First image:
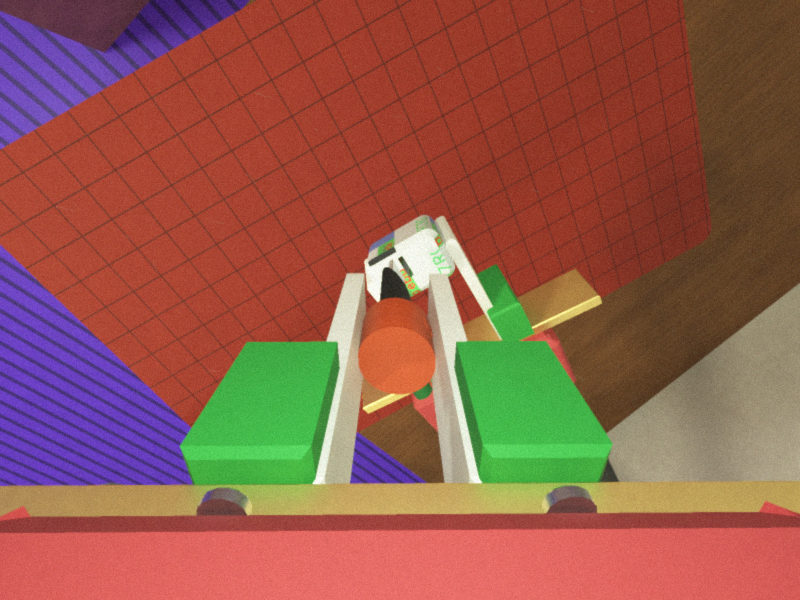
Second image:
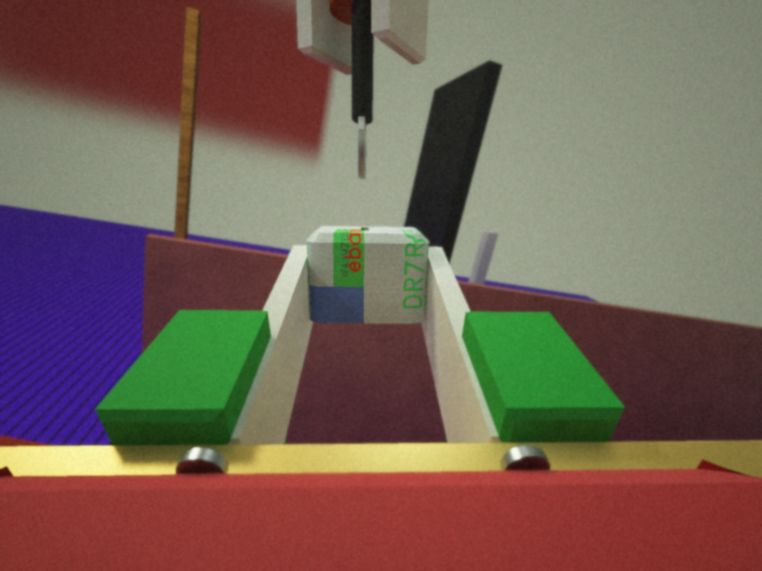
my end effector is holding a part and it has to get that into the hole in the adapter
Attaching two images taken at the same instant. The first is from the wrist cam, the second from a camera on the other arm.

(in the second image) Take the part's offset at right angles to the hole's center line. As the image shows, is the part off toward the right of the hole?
No
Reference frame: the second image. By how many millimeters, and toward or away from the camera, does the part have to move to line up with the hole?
5.5 mm toward the camera.
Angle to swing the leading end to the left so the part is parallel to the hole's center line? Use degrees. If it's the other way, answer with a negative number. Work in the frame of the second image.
0
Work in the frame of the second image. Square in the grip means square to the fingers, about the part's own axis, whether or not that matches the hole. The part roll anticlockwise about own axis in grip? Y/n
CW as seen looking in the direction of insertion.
Yes
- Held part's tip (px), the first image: (396, 269)
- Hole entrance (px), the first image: (406, 266)
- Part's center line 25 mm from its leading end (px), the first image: (396, 301)
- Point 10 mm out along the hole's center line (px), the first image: (406, 276)
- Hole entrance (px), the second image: (364, 228)
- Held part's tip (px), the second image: (362, 178)
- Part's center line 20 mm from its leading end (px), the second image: (362, 101)
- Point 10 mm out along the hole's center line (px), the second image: (365, 191)
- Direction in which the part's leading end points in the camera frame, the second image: [-0.02, 0.97, 0.24]
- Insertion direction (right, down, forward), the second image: [-0.02, 0.97, 0.24]
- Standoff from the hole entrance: 13.8 mm
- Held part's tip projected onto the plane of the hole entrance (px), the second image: (362, 227)
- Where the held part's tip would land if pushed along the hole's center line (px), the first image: (396, 256)
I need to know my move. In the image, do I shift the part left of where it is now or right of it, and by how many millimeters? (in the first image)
Right of it, 3.4 mm
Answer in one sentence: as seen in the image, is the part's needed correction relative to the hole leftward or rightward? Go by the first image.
Its needed correction is rightward.
